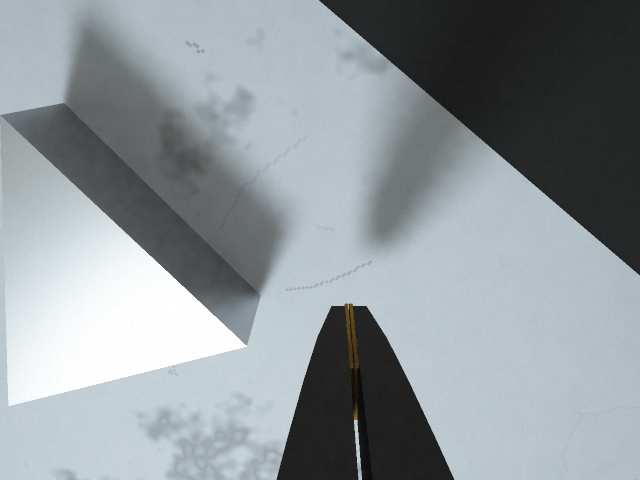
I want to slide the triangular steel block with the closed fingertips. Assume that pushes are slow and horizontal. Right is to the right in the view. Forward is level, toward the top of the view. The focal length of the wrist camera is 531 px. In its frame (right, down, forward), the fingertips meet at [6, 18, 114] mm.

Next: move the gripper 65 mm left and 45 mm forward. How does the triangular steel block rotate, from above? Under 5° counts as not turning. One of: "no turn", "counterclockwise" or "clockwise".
counterclockwise

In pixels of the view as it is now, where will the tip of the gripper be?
[4, 113]

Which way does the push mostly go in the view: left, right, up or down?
left

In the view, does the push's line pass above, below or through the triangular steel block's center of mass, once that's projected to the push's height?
Above it

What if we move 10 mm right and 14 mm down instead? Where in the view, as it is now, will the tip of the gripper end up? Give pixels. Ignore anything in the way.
[386, 298]

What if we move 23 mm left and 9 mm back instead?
[244, 360]

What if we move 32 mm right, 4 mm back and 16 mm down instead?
[477, 308]

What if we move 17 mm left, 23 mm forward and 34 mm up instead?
[236, 298]

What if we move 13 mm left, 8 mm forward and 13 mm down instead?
[289, 267]

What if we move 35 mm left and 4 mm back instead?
[186, 340]

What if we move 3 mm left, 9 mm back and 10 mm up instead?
[334, 388]
